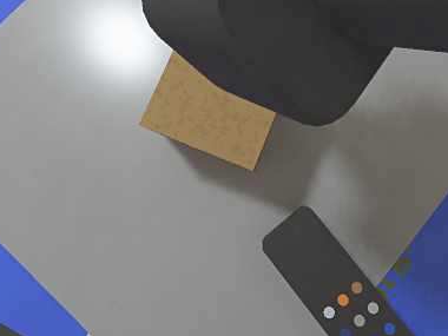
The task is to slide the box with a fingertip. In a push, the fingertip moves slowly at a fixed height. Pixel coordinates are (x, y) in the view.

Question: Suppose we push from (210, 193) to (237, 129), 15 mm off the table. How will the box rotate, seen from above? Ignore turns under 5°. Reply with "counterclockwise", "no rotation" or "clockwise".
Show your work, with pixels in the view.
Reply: In the view, it goes mostly up.
The center of mass is at (220, 109). Projected to the push's height, it's at (223, 113).
The push's line passes right of the center of mass.
Pushing up, right of the center of mass, turns it counterclockwise.
Answer: counterclockwise
